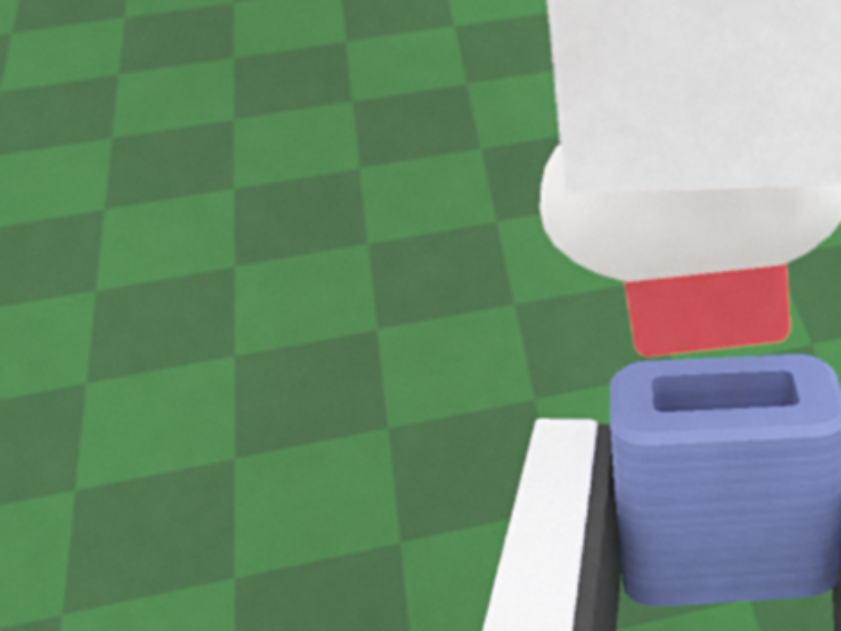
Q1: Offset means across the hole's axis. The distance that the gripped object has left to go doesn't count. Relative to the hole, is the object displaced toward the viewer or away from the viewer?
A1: Toward the viewer
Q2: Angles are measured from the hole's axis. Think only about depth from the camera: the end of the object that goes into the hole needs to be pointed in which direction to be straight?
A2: Toward the camera
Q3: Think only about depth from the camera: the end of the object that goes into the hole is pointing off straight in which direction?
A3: Away from the camera
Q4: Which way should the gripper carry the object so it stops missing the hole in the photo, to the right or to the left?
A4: It should carry it to the right.
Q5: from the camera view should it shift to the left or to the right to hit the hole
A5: to the right
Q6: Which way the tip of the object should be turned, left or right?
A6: It should be turned to the left.
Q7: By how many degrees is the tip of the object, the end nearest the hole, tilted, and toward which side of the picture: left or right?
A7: 4° to the right
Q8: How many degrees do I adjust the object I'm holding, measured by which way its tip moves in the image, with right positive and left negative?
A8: -4°
